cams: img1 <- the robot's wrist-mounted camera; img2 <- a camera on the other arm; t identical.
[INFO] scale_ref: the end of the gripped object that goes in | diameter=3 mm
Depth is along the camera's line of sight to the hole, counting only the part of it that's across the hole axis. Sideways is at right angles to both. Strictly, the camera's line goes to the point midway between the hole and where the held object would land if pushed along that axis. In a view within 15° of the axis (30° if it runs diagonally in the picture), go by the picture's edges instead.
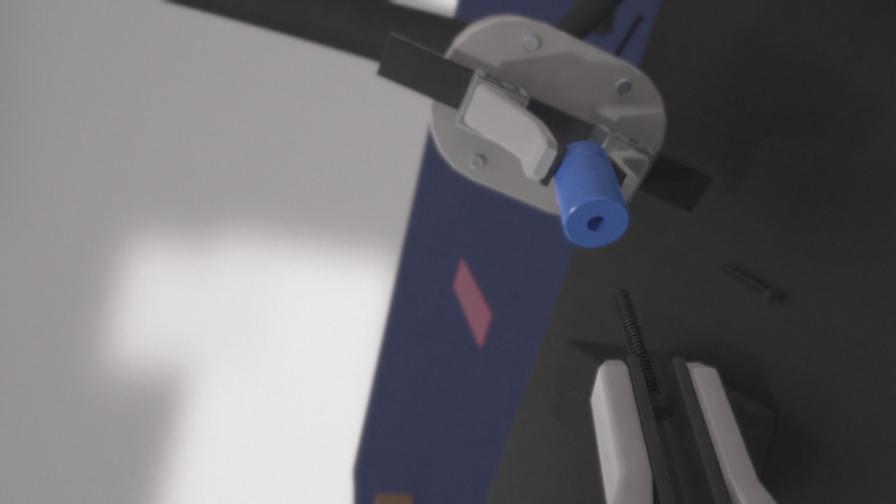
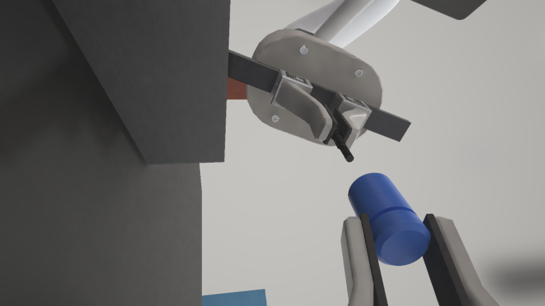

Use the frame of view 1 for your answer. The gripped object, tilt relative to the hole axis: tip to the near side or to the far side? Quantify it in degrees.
0°

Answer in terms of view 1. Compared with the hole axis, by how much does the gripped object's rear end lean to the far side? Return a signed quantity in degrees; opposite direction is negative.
0

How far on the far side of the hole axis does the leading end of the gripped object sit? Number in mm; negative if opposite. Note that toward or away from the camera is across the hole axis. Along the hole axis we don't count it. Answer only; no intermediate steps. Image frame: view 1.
0.0

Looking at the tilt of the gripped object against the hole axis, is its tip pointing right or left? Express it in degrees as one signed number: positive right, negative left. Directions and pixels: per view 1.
0
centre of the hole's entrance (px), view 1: (596, 223)
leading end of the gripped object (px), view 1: (620, 293)
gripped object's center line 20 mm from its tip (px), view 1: (648, 388)
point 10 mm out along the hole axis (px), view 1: (606, 255)
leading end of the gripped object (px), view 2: (350, 158)
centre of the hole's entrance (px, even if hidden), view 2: (370, 191)
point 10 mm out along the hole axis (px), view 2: (360, 174)
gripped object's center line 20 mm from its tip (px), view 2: (336, 136)
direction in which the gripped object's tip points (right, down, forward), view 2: [0.05, 0.45, -0.89]
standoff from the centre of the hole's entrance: 20.6 mm
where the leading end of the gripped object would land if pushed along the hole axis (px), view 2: (369, 190)
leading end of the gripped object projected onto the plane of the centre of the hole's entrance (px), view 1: (599, 223)
